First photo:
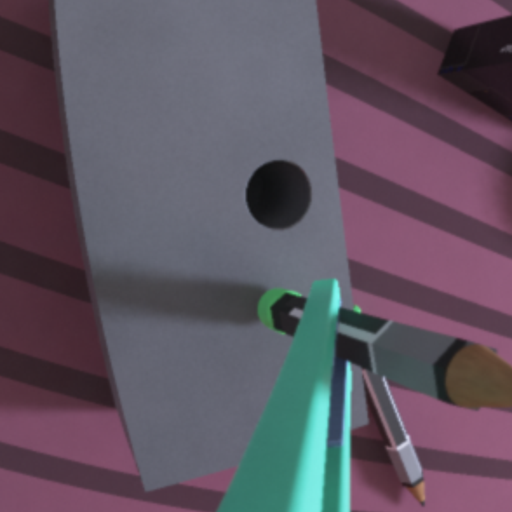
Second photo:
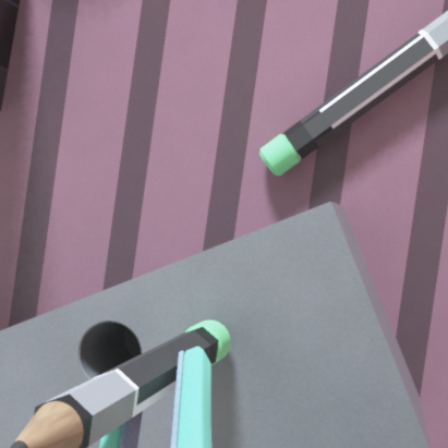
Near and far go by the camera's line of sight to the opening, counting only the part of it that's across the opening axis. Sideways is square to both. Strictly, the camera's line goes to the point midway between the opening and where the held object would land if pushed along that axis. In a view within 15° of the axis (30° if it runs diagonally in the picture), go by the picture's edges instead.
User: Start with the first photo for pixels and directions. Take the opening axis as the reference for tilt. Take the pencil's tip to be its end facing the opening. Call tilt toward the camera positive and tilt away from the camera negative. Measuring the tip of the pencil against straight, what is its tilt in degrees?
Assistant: -3.3°
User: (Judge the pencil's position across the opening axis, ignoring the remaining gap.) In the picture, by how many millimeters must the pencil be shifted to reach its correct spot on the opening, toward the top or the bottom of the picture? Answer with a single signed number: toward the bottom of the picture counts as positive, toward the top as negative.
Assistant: -23.8 mm
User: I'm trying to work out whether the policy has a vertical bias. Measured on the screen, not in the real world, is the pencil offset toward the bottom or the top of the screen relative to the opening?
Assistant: Bottom
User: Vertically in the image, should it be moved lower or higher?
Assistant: Higher
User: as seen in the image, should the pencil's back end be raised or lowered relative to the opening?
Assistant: it should be lowered.
